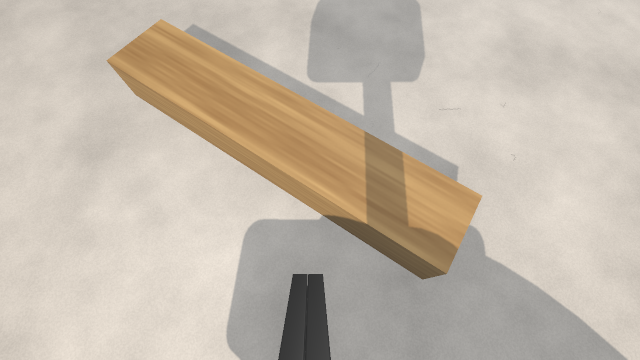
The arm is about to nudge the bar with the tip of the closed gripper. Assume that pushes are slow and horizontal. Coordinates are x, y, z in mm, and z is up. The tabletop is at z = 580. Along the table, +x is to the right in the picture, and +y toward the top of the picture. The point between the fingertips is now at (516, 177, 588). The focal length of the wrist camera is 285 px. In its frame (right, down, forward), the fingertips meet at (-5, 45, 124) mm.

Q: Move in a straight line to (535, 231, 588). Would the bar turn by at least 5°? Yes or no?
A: Yes
